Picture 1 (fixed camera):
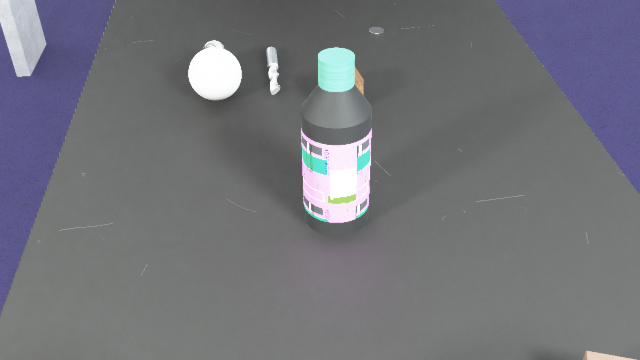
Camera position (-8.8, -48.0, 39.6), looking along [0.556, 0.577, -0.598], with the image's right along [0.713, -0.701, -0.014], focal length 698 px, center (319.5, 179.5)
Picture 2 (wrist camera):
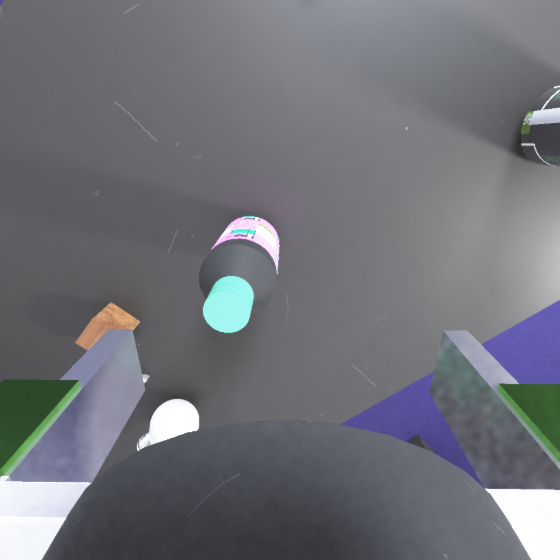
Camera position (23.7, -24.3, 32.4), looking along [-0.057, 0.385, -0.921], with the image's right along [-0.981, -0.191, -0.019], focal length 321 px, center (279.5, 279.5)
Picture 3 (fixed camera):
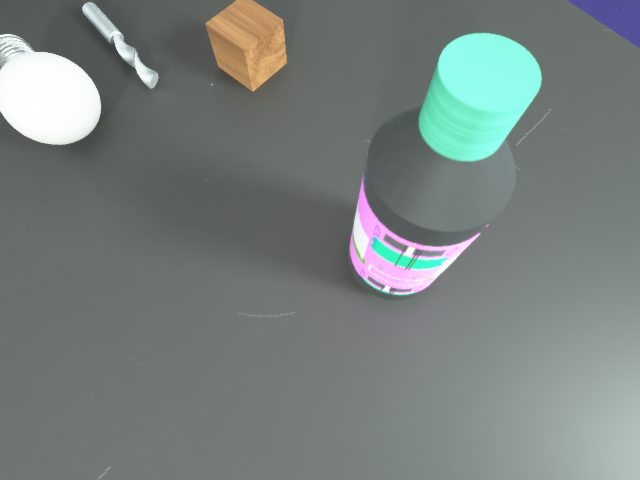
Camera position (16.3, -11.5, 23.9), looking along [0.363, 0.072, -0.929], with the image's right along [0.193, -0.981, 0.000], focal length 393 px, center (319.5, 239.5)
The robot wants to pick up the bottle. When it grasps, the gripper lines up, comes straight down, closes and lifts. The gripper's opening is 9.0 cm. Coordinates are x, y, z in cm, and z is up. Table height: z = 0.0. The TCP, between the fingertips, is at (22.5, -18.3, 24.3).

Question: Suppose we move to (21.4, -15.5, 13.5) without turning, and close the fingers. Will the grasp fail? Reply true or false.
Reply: true

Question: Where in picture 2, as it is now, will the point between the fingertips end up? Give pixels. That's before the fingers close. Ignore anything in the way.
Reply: (294, 294)

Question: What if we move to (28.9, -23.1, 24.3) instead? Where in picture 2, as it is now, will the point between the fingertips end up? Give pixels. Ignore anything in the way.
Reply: (59, 152)

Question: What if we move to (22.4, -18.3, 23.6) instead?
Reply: (286, 346)
